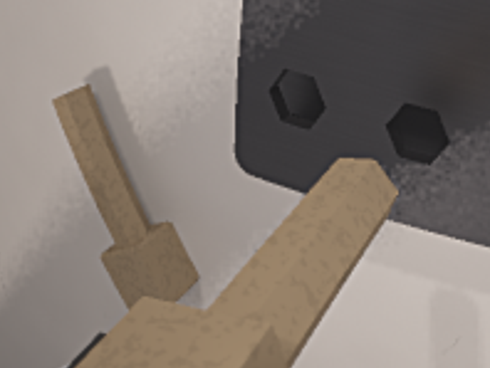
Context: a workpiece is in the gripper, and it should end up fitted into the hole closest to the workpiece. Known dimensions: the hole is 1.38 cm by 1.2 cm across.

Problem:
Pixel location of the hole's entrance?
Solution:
[417, 134]
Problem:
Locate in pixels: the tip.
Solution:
[362, 189]
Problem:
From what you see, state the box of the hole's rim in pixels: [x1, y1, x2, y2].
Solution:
[386, 103, 448, 164]
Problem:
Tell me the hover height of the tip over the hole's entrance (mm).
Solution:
23.4 mm
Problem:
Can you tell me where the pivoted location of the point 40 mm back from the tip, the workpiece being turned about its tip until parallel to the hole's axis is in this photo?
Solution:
[254, 321]
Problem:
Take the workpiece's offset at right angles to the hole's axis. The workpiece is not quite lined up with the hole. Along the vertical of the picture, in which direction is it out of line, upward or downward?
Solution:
Downward
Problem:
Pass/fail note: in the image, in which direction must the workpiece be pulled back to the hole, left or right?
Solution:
Right
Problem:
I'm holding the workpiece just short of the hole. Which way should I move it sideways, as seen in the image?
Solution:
Right.
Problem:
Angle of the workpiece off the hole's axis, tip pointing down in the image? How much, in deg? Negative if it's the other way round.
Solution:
-3
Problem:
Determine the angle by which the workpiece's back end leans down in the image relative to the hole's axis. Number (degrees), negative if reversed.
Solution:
3
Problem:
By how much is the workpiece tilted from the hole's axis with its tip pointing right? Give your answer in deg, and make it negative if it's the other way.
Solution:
1
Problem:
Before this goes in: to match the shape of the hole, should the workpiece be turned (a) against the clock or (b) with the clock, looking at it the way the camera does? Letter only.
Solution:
b
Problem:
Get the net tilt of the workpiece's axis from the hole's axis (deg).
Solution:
3°
